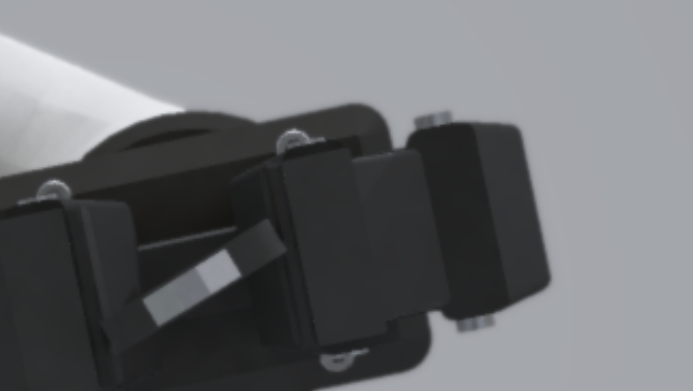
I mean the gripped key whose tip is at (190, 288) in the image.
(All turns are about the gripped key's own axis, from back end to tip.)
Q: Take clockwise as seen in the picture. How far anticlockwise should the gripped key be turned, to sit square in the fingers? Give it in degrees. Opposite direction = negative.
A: -20
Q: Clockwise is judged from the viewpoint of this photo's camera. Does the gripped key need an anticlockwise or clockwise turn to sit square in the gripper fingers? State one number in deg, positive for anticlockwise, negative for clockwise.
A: -20
